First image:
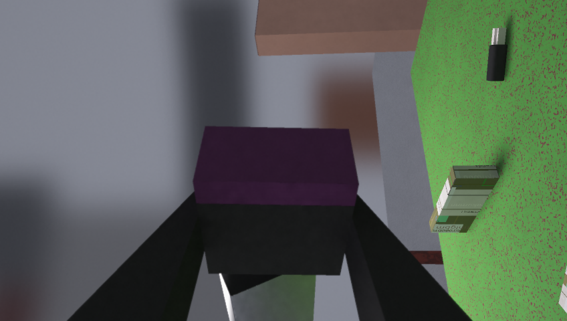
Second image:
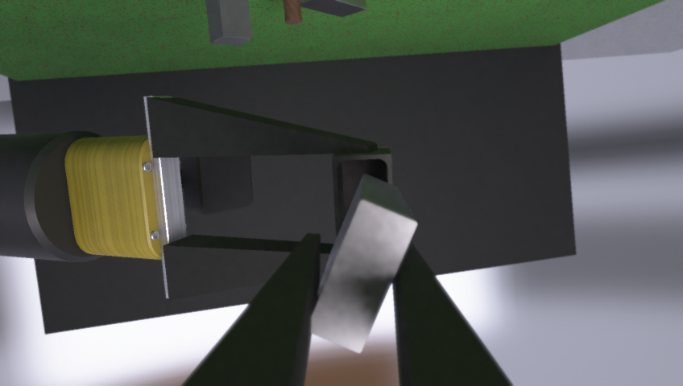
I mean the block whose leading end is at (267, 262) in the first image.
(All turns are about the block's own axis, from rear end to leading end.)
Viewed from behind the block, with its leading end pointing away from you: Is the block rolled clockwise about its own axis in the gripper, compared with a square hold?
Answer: yes

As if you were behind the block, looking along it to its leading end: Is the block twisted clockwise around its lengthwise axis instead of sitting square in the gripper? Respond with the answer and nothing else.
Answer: yes

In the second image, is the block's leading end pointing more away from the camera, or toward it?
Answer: away

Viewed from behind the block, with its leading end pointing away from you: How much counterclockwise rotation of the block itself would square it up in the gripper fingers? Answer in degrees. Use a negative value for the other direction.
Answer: +21

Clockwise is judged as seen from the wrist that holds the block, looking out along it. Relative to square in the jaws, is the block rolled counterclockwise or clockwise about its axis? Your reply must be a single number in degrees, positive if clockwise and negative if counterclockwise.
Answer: +21
